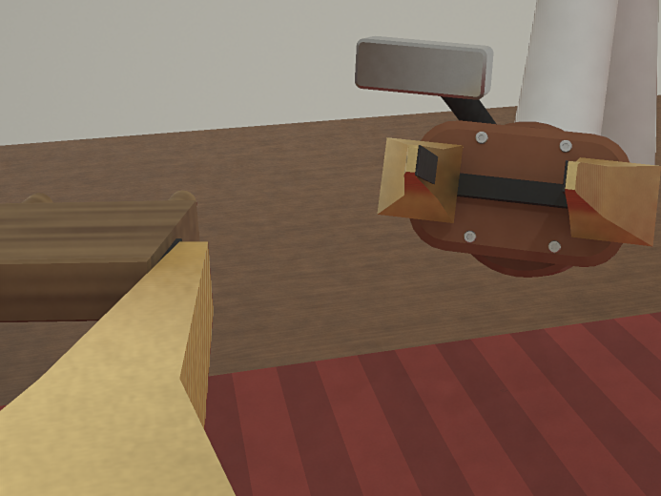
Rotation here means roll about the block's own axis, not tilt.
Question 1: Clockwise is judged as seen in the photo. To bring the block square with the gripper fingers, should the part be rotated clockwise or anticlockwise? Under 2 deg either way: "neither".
neither
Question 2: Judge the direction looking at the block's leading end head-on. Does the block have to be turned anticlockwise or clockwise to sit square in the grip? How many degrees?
Anticlockwise, 1.0 deg
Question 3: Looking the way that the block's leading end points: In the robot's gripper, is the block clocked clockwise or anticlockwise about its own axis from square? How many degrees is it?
Anticlockwise, 1.0 deg
